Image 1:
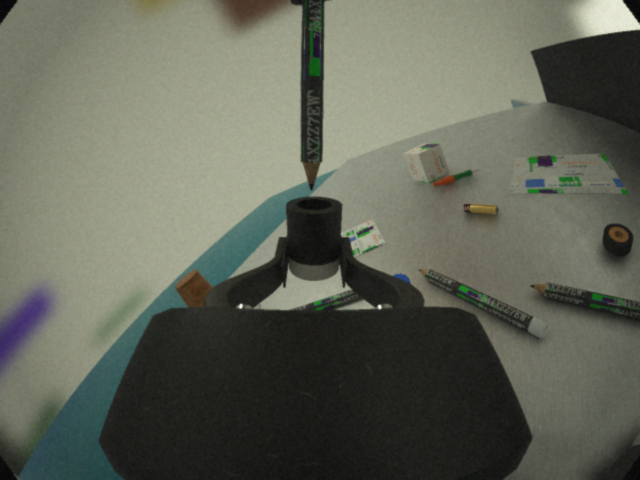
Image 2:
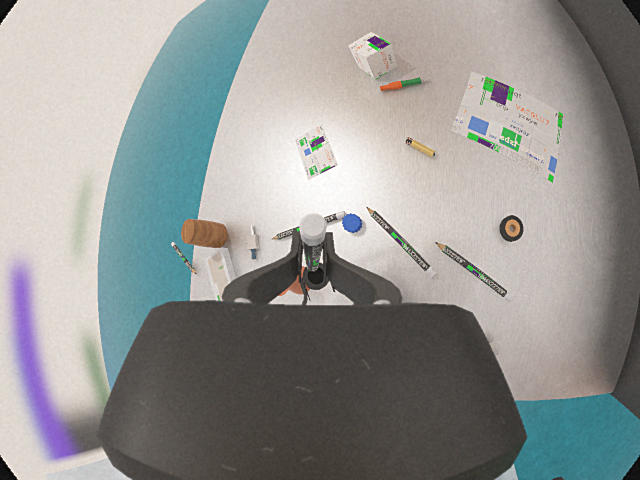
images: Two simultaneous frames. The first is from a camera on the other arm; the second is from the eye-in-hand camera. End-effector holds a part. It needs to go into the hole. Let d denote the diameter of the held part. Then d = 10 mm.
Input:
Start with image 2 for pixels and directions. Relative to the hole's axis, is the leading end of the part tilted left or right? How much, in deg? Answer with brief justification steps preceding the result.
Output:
Leading end at [312, 267]
50 mm back along its center line: [312, 259]
If it were straight, that would be at [312, 258]
The difference has a component of 0.0 px right
At about 1.47 px/mm, that's 0.0 / 1.47 = 0.0 mm
Its rear end leans asin(0.0 / 50) = 0° that way
=> 0 degrees

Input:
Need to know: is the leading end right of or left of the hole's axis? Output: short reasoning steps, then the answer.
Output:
Leading end at [312, 267], hole at [316, 275]
Gap along the axis ≈ 4.4 mm
Pushed straight in, it lands at [312, 268]
Its miss has a component of 4.0 px left
Scale that way ≈ 1.11 px/mm
Offset = 4.0 / 1.11 = 3.6 mm
=> Left

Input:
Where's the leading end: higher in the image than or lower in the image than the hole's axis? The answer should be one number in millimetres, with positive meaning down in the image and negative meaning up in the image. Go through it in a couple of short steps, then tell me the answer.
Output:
Leading end at [312, 267], hole at [316, 275]
Gap along the axis ≈ 4.4 mm
Pushed straight in, it lands at [312, 268]
Its miss has a component of 7.5 px up in the image
Scale that way ≈ 1.1 px/mm
Offset = 7.5 / 1.1 = 6.8 mm
=> -6.8
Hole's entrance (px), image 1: [314, 204]
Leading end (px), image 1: [311, 190]
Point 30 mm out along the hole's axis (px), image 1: [314, 135]
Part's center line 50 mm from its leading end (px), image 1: [312, 82]
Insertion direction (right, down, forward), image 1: [-0.01, 0.90, 0.44]
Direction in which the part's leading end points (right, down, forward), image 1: [-0.01, 0.90, 0.44]
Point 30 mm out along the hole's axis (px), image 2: [317, 272]
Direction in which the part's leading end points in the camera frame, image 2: [-0.03, 0.23, 0.97]
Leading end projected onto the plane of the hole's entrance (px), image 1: [311, 199]
